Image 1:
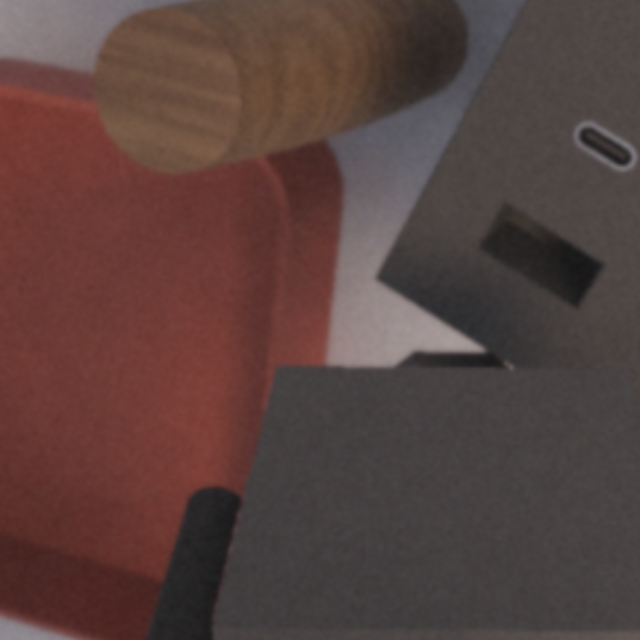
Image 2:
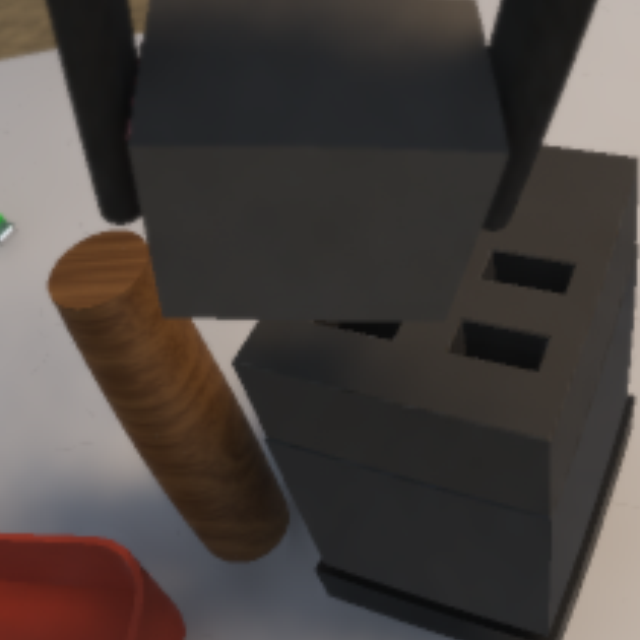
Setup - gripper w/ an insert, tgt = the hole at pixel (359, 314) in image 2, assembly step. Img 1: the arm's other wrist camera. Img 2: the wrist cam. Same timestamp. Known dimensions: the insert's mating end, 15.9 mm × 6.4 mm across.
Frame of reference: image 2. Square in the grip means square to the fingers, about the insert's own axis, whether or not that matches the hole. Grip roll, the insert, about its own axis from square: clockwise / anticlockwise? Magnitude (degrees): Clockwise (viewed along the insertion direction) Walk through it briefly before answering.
Across its tip, its midline runs from [268, 304] to [328, 305]
Square in the fingers, that would run from [268, 304] to [328, 305]
So it's rolled about 0°
So: 0 degrees
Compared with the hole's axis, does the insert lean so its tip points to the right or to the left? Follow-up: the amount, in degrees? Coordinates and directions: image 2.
left, 12 degrees
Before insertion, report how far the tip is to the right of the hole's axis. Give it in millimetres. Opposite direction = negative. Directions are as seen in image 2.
-10.3
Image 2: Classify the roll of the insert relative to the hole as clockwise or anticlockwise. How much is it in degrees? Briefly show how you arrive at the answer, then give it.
Across its tip, its midline runs from [268, 304] to [328, 305]
Matched to the hole, that would run from [271, 293] to [326, 317]
So it's rolled about 26° anticlockwise
So: anticlockwise, 26 degrees
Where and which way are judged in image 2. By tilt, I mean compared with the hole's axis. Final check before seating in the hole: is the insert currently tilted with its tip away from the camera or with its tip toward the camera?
It is tilted with its tip 18° away from the camera.
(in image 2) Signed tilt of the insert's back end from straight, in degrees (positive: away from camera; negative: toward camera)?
-18°
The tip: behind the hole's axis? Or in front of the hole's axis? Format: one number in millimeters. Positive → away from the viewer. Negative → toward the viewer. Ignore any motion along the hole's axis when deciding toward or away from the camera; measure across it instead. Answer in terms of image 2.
-10.2
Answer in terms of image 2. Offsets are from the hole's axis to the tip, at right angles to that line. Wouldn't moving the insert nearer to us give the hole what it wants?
No
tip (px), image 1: [452, 363]
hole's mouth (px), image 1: [539, 256]
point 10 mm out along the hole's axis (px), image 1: [524, 273]
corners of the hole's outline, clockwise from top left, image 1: [503, 203], [602, 265], [575, 308], [477, 247]
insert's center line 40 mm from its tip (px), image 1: [449, 573]
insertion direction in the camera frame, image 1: [0.25, -0.24, 0.94]
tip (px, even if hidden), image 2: [298, 305]
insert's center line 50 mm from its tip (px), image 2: [314, 116]
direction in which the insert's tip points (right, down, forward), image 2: [0.02, 0.48, 0.88]
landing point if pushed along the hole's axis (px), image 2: [321, 367]
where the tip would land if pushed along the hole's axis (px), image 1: [484, 325]
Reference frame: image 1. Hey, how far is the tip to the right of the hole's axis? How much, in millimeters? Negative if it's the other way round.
-8.6
